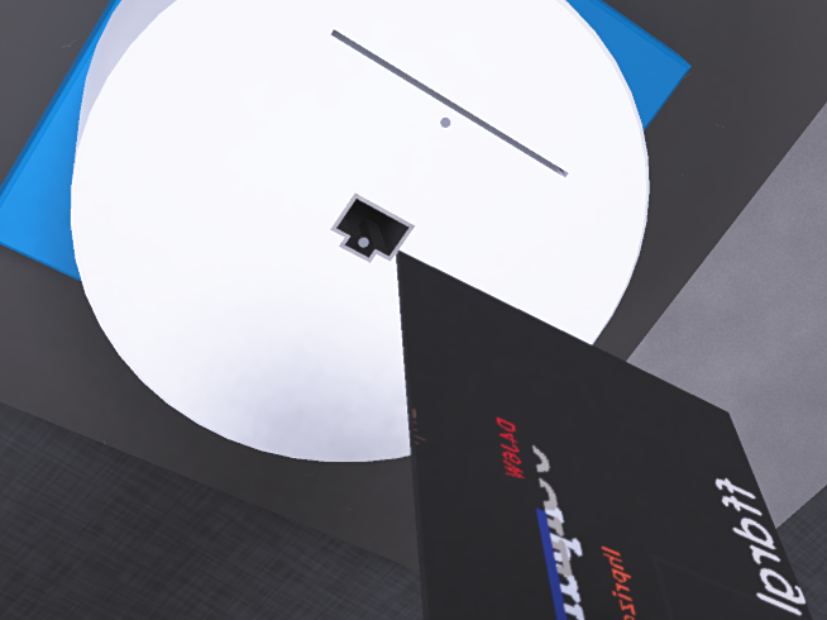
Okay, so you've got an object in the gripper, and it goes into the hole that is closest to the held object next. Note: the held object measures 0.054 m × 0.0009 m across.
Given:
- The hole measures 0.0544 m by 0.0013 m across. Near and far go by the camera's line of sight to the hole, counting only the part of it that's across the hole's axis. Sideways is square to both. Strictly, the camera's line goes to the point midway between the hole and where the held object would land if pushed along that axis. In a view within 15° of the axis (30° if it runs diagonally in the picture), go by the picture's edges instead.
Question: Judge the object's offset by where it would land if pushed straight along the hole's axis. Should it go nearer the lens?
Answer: Yes
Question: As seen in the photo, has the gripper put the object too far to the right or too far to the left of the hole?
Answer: It has put it too far to the left.
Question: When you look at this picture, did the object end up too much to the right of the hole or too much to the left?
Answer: left
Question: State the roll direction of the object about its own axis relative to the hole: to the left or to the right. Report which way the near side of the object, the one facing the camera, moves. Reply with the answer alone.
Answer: Left
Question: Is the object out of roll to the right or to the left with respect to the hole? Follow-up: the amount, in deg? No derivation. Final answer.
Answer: Left, 3.5°
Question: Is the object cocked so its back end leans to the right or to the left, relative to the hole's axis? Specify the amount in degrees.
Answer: Left, 7.8°
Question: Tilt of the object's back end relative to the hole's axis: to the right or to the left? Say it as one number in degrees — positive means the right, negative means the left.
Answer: -7.8
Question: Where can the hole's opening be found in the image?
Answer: (455, 107)
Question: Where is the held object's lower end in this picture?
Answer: (571, 337)
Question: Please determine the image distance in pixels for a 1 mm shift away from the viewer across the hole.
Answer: 5.0
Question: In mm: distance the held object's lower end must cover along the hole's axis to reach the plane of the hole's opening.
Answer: 86.1 mm
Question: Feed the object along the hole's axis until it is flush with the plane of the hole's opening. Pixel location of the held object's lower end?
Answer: (450, 114)
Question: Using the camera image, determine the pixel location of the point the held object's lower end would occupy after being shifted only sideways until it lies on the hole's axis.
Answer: (579, 328)
